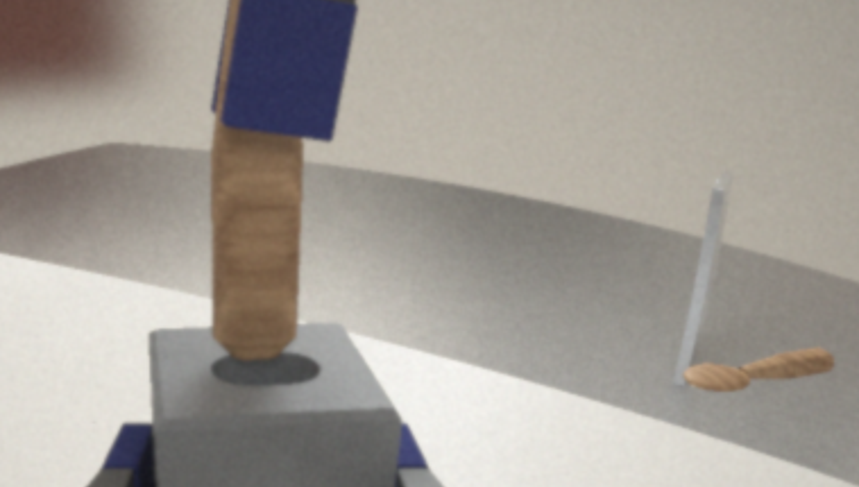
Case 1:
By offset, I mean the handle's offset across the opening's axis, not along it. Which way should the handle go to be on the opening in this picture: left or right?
right
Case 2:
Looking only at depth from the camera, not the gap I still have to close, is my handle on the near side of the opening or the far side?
It's on the far side.
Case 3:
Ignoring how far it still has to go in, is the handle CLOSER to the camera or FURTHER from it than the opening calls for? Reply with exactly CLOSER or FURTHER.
FURTHER
